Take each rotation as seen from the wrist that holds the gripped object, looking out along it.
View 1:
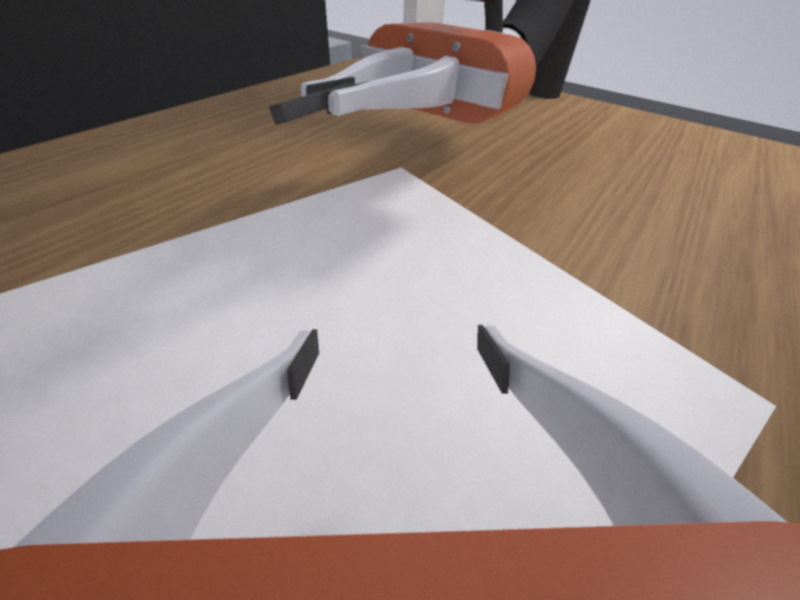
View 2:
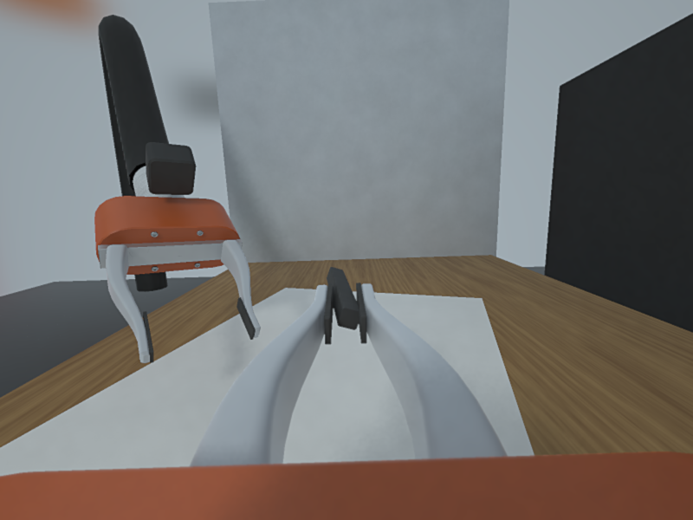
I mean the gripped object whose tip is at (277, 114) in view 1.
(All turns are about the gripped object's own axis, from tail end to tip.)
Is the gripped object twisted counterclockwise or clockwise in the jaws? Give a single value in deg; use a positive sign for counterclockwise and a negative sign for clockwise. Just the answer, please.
-20
